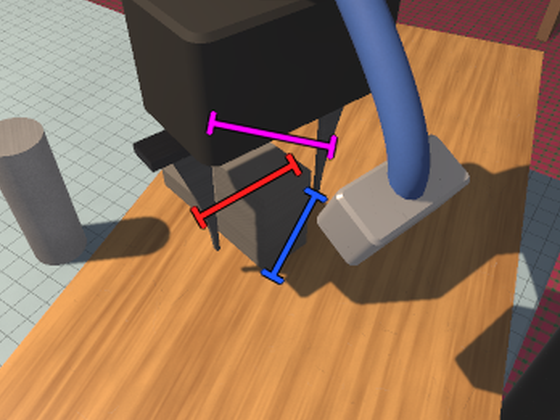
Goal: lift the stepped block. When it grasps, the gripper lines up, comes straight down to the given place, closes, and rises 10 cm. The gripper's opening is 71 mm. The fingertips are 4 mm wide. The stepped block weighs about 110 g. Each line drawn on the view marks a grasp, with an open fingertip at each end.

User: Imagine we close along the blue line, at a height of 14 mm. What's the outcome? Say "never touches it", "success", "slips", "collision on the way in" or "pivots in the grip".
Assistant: slips
